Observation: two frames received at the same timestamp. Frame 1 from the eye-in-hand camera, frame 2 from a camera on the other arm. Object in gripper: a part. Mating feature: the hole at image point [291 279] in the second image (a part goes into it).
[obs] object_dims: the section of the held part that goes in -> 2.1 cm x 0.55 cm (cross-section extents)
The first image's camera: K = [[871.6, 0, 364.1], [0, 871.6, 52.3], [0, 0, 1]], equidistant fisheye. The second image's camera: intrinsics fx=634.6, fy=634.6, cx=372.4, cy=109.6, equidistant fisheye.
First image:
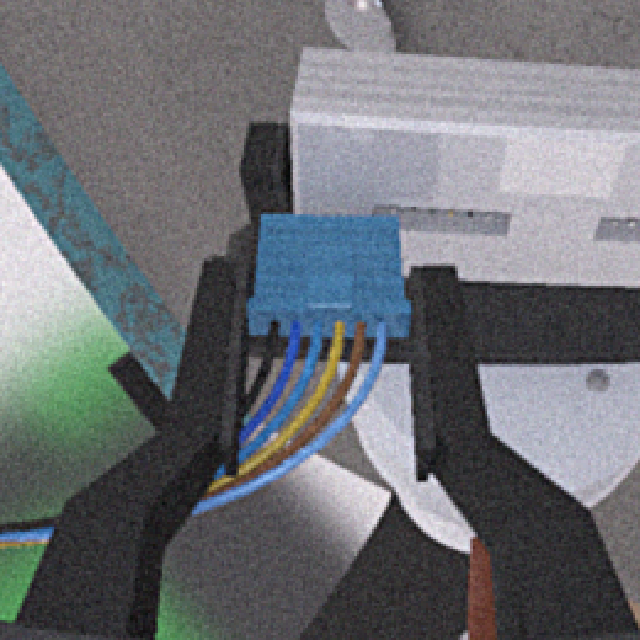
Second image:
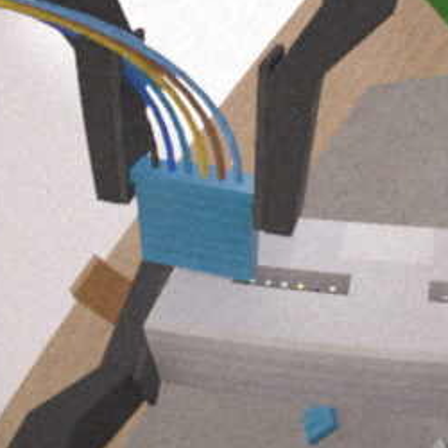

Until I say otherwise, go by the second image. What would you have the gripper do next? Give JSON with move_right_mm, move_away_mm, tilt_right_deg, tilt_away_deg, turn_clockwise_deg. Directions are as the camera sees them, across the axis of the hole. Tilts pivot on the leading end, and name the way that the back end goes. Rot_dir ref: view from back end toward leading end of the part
{"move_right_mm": 16.4, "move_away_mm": -5.2, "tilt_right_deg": -6, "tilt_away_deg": -1, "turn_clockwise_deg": 0}

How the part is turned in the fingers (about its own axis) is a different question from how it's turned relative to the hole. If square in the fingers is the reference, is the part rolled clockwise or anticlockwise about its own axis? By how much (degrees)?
0°
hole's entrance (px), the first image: (441, 221)
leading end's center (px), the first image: (330, 225)
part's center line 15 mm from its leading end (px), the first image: (329, 301)
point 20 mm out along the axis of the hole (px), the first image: (439, 327)
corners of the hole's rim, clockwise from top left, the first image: (373, 204), (511, 212), (506, 236), (372, 228)
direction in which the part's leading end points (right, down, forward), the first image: [-0.02, -0.58, 0.81]
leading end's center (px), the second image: (199, 263)
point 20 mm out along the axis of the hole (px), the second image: (285, 187)
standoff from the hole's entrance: 1.9 mm
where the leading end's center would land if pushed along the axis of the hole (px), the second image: (201, 271)
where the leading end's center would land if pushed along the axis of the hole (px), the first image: (331, 216)
